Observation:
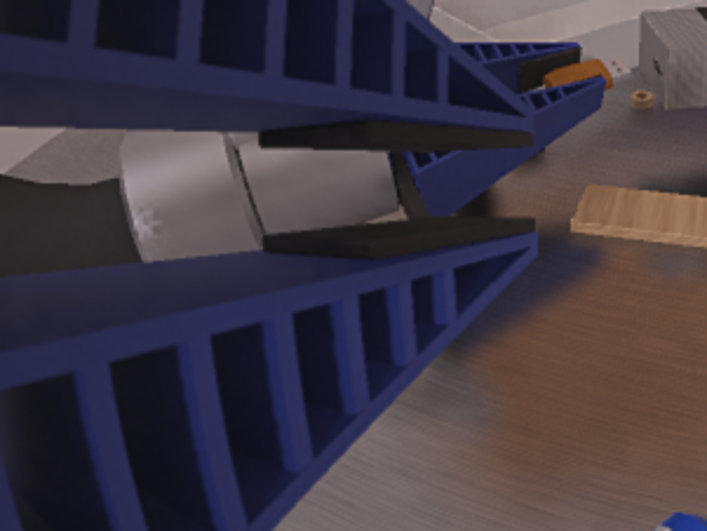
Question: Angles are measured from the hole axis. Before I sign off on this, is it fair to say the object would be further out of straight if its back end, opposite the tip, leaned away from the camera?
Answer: No

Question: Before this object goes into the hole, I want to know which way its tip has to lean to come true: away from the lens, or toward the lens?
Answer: Toward the lens

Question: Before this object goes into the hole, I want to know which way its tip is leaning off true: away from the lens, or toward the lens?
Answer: Away from the lens

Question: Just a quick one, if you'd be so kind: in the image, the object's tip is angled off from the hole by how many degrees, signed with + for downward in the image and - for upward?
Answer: -10.0°
